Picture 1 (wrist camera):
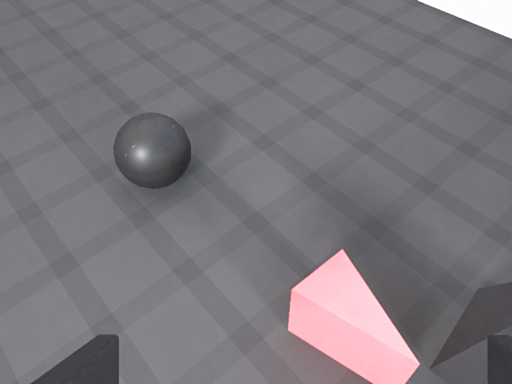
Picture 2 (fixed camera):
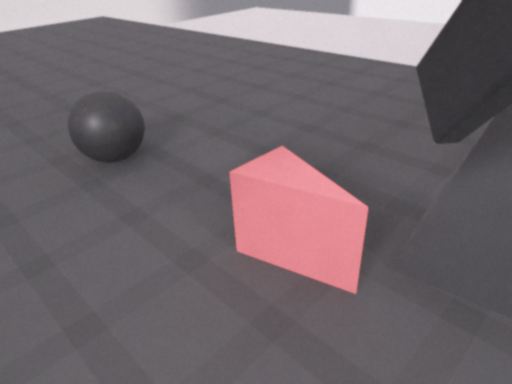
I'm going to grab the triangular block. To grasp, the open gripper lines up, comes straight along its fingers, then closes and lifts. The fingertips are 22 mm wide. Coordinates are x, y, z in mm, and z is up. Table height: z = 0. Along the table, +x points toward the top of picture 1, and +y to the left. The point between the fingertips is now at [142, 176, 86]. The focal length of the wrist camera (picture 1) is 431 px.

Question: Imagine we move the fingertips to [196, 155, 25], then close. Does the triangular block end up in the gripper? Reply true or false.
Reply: true
